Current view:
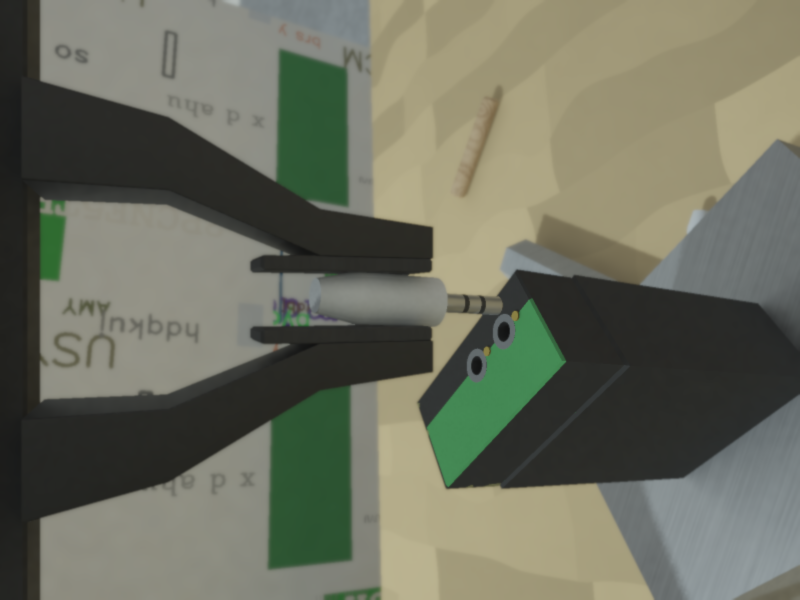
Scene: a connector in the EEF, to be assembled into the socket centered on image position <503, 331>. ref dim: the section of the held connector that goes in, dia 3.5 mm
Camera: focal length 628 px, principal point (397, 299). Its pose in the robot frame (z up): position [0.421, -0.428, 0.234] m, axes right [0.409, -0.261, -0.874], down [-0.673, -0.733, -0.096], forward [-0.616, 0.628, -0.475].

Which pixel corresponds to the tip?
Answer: (499, 305)
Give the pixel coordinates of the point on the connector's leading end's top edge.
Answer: (499, 299)
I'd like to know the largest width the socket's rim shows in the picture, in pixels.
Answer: 20 px
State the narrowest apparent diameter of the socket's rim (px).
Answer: 13 px
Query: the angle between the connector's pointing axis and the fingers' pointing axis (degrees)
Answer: 7 deg
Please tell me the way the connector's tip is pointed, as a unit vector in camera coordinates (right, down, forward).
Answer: [0.89, 0.05, 0.46]
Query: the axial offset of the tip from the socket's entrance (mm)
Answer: 9.2 mm
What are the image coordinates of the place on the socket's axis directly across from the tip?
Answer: (467, 328)
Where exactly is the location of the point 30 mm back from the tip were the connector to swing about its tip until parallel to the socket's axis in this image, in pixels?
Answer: (353, 289)
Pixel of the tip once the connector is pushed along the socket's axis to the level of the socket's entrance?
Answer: (536, 310)
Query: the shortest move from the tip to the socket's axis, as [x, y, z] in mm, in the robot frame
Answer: [-10.2, 3.1, 0.0]
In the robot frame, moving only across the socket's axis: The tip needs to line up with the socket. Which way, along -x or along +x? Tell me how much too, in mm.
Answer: -x, 10.2 mm
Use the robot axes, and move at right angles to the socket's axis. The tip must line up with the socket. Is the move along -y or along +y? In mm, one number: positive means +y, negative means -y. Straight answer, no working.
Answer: 3.1
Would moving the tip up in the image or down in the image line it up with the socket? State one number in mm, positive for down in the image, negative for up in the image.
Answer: 4.9
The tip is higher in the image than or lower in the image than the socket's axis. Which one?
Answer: Higher
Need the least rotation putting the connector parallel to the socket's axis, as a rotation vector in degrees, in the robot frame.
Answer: [-1, 3, 0]
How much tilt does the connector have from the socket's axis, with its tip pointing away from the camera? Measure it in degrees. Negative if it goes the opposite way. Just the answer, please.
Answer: -1
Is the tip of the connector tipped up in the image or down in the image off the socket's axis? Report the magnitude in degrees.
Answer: Up, 3 deg
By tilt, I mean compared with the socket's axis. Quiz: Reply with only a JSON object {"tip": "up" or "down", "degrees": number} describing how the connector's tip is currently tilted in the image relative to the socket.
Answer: {"tip": "up", "degrees": 3}
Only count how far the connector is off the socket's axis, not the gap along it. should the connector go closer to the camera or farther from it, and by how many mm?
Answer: farther from the camera, 9.5 mm
